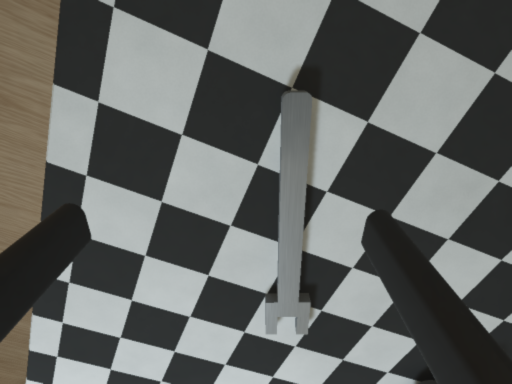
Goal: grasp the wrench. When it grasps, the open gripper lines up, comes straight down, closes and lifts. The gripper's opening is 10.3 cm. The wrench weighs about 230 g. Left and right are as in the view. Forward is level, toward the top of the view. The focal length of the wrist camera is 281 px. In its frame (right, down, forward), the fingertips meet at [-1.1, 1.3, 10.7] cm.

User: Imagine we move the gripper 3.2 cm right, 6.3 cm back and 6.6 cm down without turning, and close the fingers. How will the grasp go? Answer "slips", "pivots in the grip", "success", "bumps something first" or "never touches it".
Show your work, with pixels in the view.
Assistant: Open fingertips: [211, 247] and [360, 250]
Their height above the table: 0.4 cm
Way in: clear.
The fingers overlap it by 0.5 cm from their tips.
Width at the pads: 1.5 cm
Once gripped, the pads press on it head-on.
Weight: about 230 g
Center of mass: [289, 246], 0.3 cm horizontally from the middle of where it's gripped
The pads can hold that.
Answer: success
